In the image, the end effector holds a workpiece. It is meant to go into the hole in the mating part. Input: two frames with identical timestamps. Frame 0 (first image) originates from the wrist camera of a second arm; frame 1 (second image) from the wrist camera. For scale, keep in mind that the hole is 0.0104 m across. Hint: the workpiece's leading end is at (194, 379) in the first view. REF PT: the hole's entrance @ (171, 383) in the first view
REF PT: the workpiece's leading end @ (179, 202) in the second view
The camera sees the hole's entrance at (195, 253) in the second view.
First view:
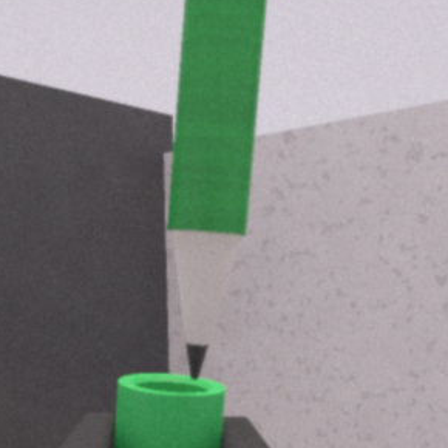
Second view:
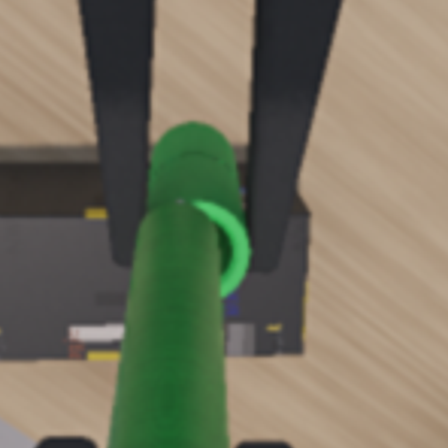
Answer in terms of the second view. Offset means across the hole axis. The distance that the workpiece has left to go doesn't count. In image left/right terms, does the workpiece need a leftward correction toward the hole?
No

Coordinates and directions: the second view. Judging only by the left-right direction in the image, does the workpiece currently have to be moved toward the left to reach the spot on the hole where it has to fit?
No

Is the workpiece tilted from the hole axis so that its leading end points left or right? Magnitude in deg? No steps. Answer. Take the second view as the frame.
right, 0.4 degrees

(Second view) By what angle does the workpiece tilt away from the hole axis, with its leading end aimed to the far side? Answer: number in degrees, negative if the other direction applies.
-0.2

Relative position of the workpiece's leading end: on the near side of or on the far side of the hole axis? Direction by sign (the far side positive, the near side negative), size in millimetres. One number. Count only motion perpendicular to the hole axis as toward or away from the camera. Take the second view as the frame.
-7.9

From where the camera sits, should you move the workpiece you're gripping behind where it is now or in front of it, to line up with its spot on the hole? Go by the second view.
Behind

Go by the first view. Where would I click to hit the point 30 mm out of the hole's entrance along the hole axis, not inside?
(187, 162)

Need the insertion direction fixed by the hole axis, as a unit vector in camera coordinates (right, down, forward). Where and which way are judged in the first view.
[-0.07, 0.99, 0.11]

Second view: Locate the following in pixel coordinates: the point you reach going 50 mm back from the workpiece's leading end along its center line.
(173, 330)

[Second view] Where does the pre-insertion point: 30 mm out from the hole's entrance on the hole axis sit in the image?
(197, 327)

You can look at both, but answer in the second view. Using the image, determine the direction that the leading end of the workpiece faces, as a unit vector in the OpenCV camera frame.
[0.00, -0.28, 0.96]

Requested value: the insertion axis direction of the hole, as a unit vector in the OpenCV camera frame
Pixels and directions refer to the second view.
[-0.01, -0.28, 0.96]

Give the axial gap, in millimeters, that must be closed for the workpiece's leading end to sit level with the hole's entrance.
2.3 mm

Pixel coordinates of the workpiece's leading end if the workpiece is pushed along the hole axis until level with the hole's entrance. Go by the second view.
(179, 198)

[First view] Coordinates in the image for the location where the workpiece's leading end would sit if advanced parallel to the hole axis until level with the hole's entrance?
(193, 397)
